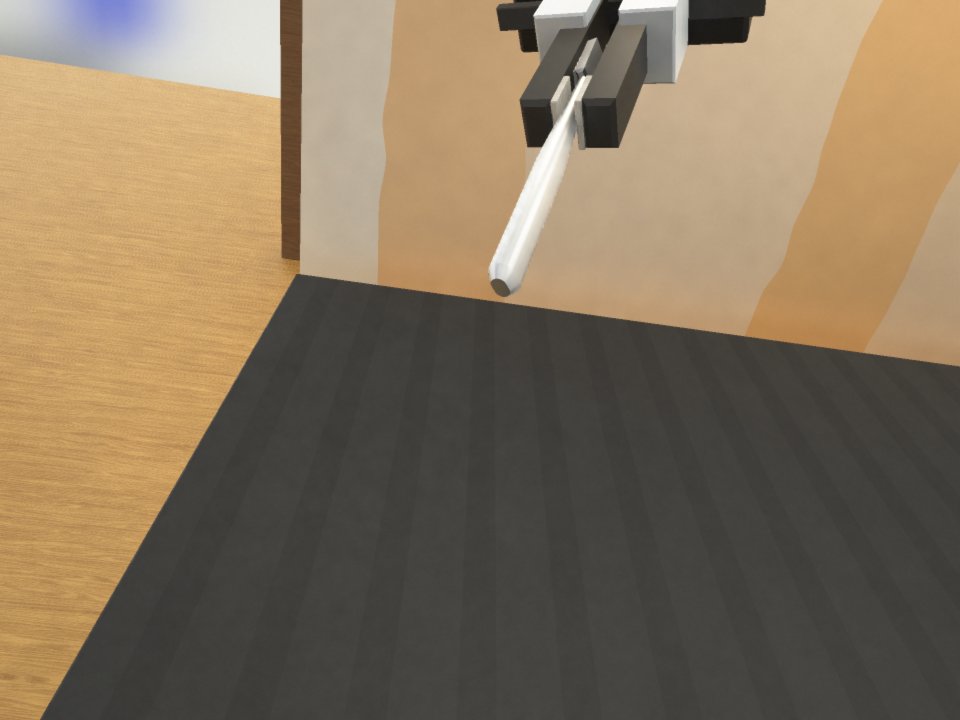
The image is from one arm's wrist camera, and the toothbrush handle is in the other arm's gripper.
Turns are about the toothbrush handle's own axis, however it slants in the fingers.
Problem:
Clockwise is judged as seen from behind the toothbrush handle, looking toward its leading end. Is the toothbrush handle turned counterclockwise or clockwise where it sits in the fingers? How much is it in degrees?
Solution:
clockwise, 16°
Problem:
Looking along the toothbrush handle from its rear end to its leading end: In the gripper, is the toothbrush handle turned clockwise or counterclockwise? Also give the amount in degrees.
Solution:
clockwise, 16°
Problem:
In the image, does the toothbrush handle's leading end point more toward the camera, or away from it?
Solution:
toward
